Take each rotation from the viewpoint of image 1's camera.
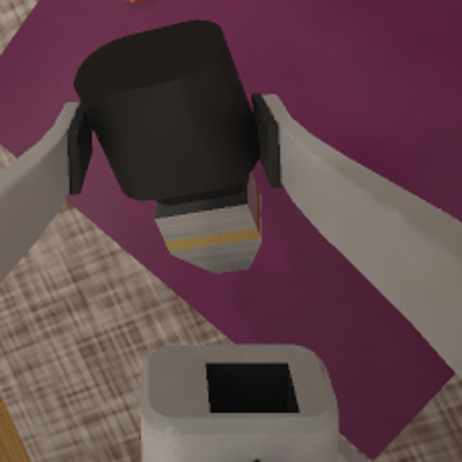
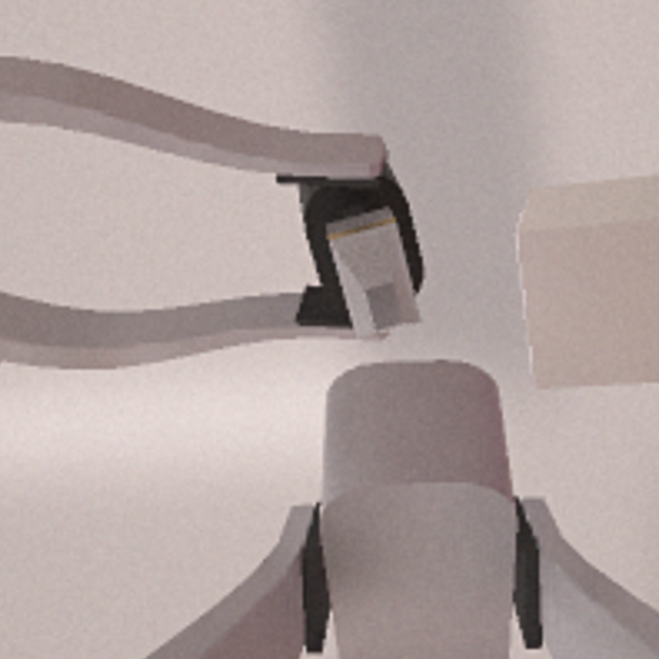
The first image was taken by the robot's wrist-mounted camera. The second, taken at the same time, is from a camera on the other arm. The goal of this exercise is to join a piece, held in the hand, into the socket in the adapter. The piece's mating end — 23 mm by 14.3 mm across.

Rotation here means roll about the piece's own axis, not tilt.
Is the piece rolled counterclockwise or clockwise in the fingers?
Clockwise
